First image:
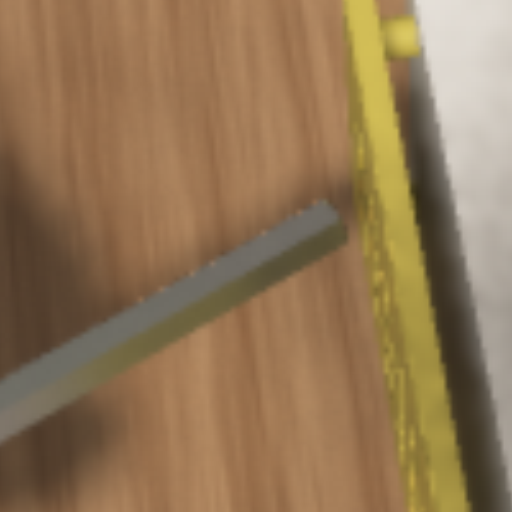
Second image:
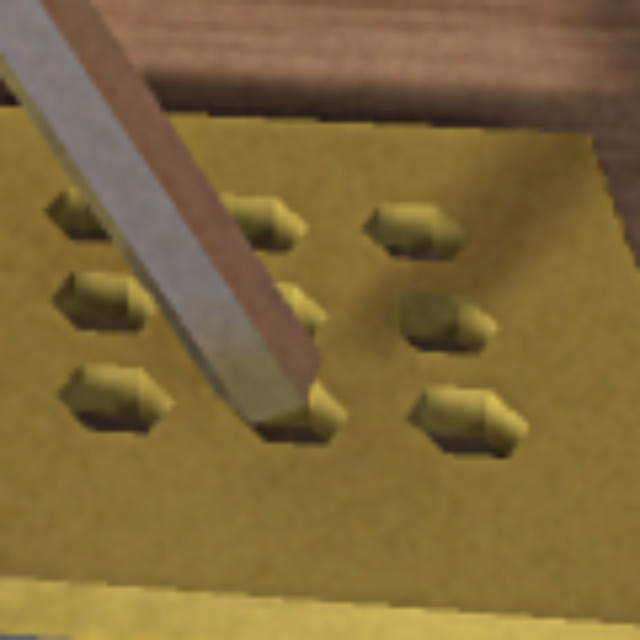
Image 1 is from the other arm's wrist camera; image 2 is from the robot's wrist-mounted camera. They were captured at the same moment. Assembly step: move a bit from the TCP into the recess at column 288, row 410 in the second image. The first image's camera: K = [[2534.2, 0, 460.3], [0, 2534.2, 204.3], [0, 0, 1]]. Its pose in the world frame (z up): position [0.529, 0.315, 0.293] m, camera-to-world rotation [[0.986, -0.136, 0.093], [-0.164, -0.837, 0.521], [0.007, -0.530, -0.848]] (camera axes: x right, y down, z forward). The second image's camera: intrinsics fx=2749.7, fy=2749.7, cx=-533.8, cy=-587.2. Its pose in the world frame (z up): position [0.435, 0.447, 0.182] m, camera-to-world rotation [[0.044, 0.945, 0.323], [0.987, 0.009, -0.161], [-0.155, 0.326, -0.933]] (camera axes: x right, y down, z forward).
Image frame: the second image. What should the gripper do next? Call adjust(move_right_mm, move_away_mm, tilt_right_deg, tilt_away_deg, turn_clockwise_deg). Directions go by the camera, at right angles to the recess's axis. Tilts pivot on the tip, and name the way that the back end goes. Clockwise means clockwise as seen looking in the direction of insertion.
adjust(1.0, 3.9, 27, 14, 1)
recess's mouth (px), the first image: [373, 221]
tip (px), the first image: [333, 222]
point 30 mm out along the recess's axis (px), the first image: [116, 257]
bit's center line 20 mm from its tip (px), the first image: [190, 303]
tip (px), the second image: [273, 381]
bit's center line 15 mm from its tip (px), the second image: [155, 204]
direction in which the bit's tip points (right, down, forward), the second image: [0.54, 0.78, 0.33]
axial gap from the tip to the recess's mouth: 5 mm
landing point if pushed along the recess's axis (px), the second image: [269, 450]
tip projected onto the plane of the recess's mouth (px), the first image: [374, 216]

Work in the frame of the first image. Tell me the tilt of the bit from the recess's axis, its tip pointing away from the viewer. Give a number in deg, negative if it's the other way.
23

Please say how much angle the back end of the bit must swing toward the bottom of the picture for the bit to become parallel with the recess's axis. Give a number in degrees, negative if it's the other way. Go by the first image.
-20
